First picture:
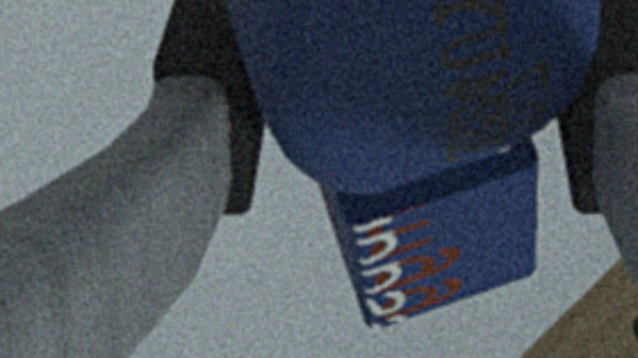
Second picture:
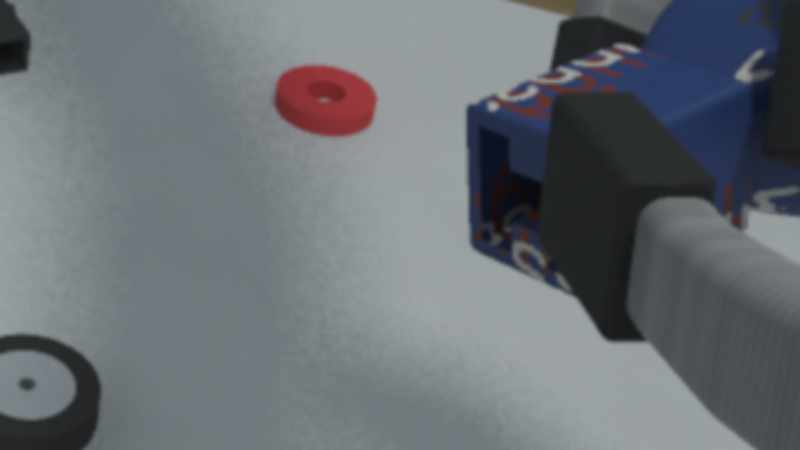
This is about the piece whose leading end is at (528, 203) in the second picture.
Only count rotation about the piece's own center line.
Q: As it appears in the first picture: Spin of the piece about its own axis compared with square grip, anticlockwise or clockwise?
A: anticlockwise
